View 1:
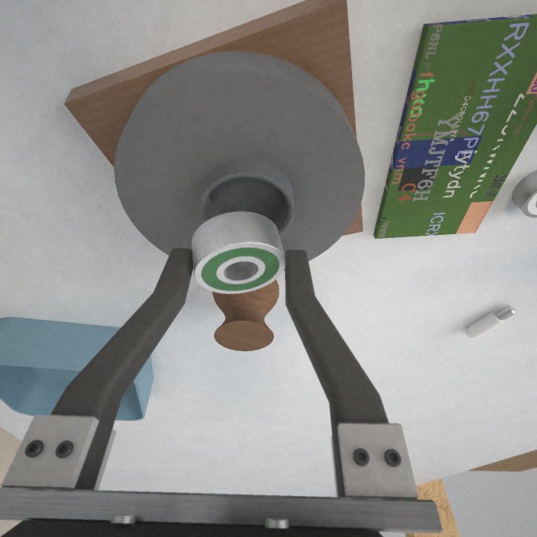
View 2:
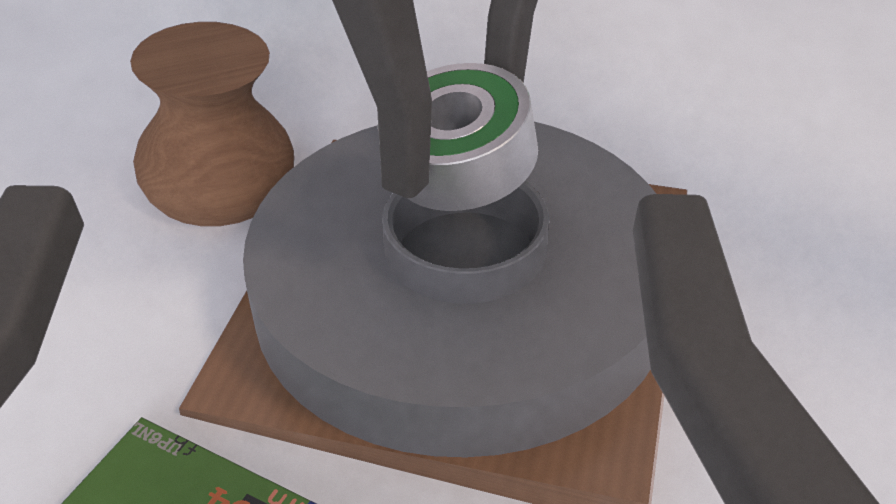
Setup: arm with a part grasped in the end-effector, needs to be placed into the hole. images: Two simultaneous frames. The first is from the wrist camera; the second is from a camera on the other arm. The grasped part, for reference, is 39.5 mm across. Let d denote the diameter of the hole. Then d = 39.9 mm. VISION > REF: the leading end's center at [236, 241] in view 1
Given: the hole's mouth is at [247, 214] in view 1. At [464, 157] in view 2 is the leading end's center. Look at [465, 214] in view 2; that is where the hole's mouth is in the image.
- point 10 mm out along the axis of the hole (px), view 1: [247, 229]
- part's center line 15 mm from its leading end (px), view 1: [240, 269]
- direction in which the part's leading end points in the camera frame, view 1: [-0.19, -0.83, 0.53]
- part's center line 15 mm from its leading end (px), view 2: [453, 114]
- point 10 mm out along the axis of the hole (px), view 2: [465, 185]
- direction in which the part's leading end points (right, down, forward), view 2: [0.18, 0.67, 0.72]
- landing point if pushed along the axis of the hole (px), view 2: [464, 200]
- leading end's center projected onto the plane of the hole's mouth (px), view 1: [237, 219]
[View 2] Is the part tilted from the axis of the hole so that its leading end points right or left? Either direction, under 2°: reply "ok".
right
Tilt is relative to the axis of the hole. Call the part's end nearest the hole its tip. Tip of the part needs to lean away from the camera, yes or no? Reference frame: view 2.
No
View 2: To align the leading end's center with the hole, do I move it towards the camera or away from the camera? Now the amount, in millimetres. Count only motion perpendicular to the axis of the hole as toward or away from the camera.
towards, 6.1 mm
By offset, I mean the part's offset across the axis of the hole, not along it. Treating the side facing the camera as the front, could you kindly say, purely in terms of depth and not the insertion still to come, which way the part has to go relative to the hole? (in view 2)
Toward the front
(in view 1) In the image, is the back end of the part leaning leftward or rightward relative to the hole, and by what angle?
Rightward, 9°
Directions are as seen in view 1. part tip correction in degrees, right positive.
9
